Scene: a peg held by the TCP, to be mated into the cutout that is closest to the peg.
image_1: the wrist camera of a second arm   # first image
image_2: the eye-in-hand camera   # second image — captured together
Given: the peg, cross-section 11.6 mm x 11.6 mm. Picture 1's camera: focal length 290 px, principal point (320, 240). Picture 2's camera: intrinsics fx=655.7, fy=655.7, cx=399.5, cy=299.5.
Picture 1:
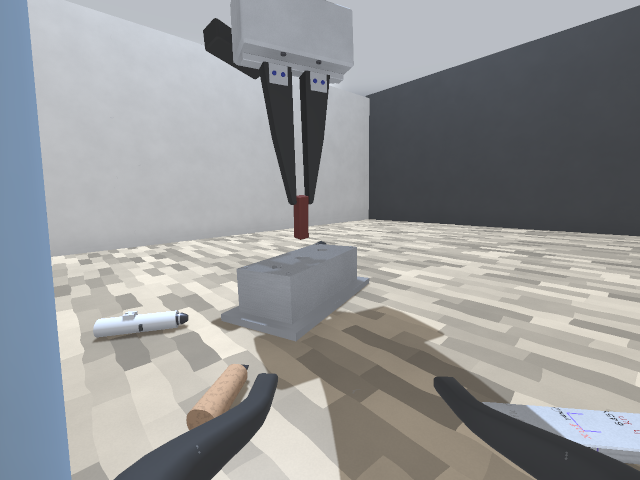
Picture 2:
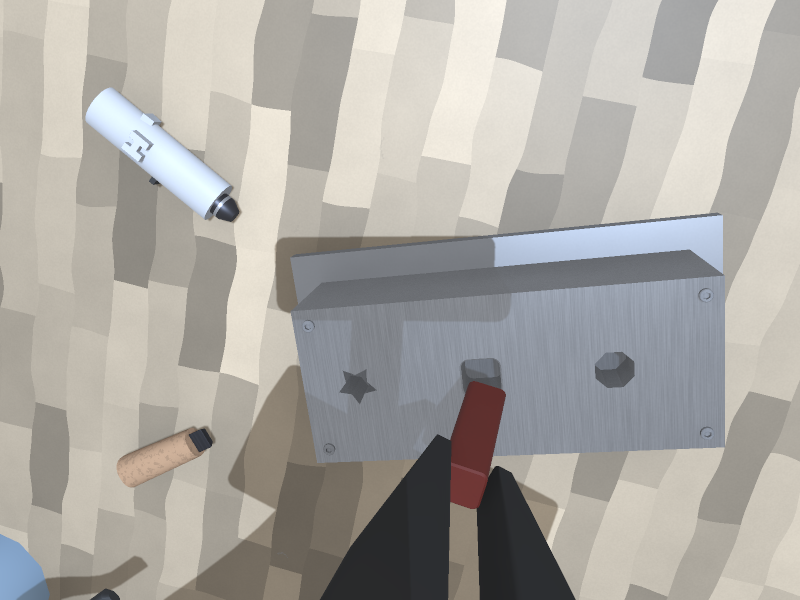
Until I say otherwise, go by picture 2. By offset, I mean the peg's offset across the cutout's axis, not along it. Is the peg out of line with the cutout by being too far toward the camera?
Yes
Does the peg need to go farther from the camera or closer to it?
Farther from the camera, by 1 mm.
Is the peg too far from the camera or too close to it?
Too close to the camera, by 1 mm.
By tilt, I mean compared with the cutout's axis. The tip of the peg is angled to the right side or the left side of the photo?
It is angled to the right side.
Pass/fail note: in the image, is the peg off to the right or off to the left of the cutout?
Off to the right
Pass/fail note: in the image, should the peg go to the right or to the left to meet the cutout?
To the left
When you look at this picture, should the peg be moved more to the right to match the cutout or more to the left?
left
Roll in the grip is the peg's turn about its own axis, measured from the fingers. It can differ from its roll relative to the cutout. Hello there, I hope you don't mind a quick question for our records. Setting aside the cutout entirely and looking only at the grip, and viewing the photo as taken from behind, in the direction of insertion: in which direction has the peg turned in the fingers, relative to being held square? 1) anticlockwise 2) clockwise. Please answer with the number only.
1
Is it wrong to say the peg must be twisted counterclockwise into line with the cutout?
No
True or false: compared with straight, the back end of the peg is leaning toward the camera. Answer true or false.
false
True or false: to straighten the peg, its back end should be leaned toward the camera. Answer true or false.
true
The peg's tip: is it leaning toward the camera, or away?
toward
